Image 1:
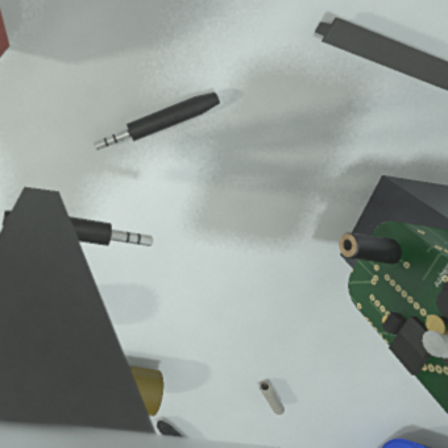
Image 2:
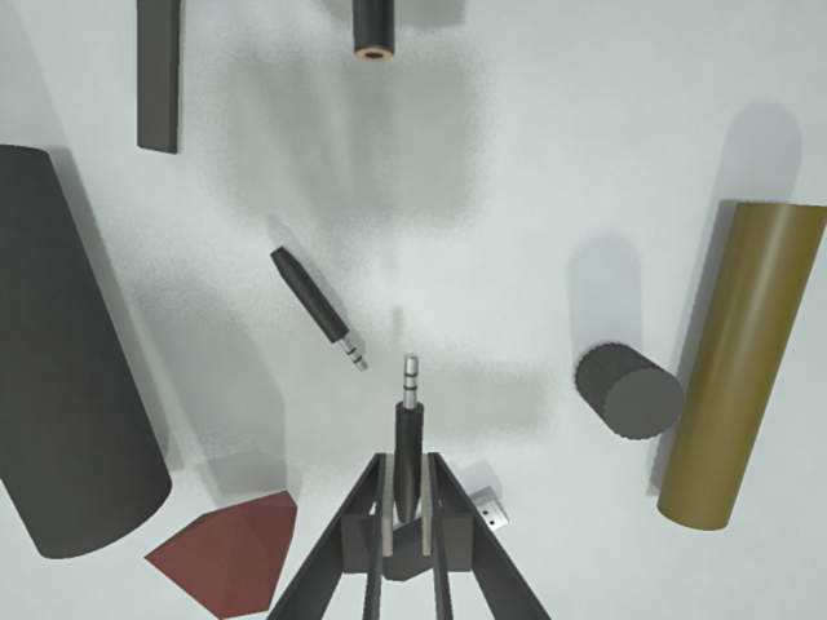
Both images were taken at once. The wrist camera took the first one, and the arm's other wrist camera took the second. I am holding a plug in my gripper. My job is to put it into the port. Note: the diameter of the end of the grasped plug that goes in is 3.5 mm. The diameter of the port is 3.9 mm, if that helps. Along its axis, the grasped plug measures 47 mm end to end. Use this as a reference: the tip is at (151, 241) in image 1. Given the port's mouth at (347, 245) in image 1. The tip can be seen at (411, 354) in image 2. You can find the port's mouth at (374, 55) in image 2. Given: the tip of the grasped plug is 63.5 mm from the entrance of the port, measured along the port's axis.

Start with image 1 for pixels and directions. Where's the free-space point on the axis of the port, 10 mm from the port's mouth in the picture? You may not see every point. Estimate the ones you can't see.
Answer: (318, 240)

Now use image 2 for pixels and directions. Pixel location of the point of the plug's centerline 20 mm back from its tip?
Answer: (409, 428)

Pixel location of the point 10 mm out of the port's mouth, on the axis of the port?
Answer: (374, 110)

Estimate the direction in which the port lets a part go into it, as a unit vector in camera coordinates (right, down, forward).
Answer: [0.01, -0.96, -0.27]

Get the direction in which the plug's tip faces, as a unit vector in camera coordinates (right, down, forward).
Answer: [0.03, -0.96, -0.27]

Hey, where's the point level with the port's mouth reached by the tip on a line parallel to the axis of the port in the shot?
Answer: (414, 53)

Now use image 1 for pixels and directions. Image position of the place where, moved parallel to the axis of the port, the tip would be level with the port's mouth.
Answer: (339, 267)

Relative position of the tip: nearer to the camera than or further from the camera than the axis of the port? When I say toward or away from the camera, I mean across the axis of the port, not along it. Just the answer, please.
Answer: Further

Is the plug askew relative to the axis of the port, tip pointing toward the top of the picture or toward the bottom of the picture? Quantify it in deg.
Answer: 1° down

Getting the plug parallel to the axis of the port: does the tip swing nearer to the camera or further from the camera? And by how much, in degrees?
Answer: 1° nearer
